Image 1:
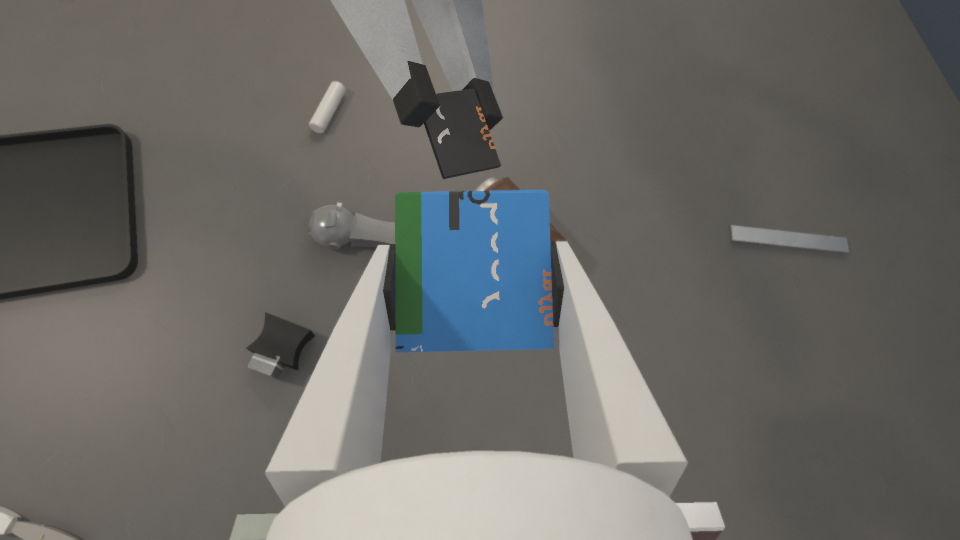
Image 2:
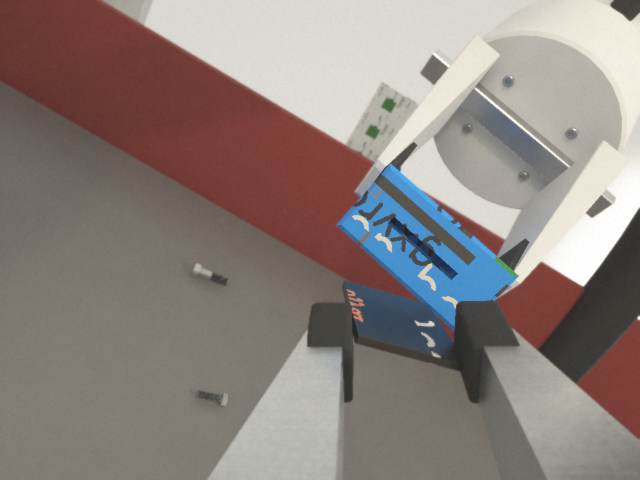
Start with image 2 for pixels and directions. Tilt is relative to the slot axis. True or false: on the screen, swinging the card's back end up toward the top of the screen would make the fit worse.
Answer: False
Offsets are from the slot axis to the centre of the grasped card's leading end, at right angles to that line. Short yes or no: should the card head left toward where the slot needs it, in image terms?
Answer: No
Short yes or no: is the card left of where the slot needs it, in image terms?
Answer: Yes
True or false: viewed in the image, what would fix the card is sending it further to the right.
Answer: True
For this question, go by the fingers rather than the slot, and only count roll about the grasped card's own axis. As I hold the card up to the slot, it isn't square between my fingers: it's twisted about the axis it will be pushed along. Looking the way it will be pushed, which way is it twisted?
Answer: Clockwise
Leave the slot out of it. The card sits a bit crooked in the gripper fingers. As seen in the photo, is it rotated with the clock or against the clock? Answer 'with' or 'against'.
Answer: with
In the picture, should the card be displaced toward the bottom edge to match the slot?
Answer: No
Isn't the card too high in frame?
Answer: No
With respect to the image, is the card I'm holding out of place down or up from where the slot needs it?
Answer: down
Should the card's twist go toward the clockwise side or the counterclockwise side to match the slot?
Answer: clockwise
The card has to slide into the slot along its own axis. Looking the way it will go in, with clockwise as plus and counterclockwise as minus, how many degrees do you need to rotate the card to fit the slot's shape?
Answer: +23°
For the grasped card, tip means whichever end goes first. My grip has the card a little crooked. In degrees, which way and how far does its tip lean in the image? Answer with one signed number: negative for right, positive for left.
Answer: 14°
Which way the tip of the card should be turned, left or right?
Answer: It should be turned to the right.
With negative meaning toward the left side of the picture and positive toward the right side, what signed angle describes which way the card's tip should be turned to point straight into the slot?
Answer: +14°
